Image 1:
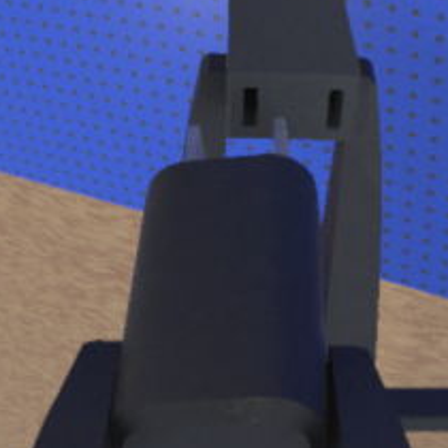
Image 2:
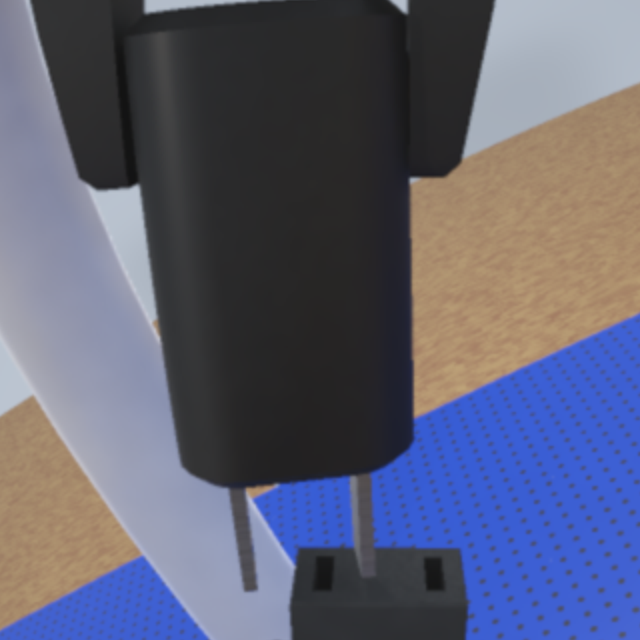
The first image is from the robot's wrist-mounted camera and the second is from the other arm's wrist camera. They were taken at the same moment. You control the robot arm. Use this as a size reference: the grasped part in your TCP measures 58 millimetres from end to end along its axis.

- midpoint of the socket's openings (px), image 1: (292, 108)
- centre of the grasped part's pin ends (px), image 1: (239, 137)
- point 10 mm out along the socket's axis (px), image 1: (296, 146)
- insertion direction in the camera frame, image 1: [0.00, -0.67, 0.74]
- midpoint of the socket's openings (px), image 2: (379, 573)
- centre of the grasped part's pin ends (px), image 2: (307, 569)
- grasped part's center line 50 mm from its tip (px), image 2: (267, 94)
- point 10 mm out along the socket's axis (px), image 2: (379, 497)
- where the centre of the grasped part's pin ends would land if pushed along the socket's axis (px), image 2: (308, 590)
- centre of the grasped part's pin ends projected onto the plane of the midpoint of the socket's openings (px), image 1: (239, 126)
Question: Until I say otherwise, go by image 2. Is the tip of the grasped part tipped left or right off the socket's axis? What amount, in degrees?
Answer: right, 2°
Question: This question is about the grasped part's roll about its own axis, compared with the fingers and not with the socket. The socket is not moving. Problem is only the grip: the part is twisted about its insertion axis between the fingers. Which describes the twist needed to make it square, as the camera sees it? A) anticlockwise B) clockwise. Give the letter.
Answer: B
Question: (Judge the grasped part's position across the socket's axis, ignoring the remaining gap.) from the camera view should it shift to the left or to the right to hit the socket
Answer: to the right
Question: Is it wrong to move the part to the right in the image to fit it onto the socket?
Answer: No
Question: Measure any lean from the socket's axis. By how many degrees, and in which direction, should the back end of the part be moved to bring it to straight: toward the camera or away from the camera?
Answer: 2°, away from the camera
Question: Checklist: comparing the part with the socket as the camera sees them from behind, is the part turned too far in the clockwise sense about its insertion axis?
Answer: No
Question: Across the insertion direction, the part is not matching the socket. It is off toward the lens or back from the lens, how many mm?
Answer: Toward the lens, 3 mm.
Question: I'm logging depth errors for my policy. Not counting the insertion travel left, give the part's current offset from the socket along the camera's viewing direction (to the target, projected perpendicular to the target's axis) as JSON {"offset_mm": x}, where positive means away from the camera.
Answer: {"offset_mm": -3}
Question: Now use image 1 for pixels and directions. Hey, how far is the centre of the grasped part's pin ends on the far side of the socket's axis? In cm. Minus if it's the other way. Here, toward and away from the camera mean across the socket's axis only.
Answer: 0.3
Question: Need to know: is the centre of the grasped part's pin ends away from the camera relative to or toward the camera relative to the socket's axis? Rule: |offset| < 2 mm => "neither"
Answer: away
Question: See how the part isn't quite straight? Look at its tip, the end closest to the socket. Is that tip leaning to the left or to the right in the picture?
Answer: Right
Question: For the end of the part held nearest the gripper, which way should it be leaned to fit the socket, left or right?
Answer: right
